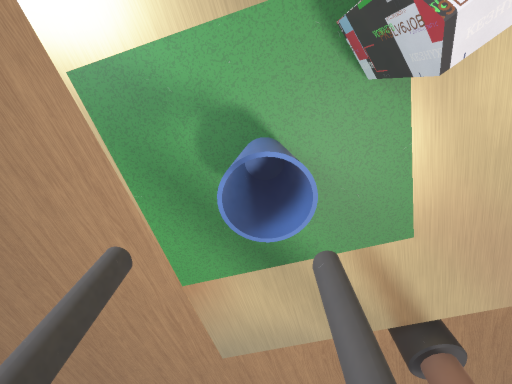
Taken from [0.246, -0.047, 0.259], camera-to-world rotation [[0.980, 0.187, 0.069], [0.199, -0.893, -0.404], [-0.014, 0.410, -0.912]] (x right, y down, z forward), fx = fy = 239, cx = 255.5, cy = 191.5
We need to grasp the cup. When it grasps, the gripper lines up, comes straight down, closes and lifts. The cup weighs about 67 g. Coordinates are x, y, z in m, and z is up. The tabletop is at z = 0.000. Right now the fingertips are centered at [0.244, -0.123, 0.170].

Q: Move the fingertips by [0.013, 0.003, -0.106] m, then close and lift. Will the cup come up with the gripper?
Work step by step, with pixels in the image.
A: Open fingertips: [207, 176] and [303, 178]
Their height above the table: 0.064 m
Way in: a finger hits the cup at [316, 191].
Answer: No

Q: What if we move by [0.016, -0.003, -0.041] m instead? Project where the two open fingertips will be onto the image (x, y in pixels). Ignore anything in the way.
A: [191, 222] and [323, 225]

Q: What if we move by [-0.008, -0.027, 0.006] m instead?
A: [111, 305] and [282, 308]

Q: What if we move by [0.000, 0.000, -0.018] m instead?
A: [149, 235] and [305, 238]

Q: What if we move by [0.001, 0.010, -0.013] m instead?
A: [147, 223] and [314, 226]
